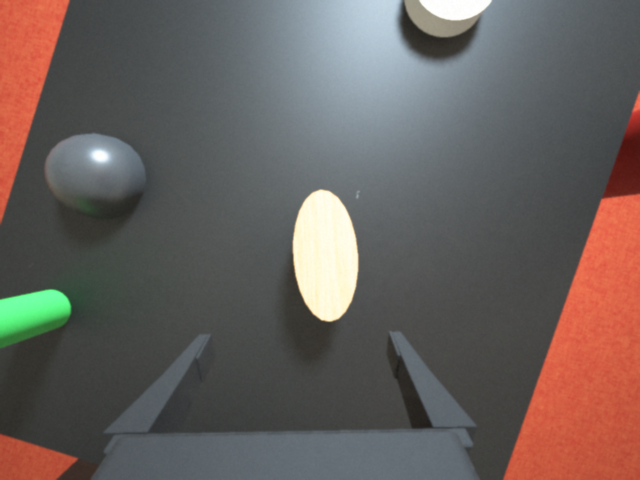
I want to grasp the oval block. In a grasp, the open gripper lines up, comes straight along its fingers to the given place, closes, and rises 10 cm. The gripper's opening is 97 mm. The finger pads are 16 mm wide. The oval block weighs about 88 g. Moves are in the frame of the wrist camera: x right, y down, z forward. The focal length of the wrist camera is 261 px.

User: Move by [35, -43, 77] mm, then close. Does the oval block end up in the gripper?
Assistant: Yes
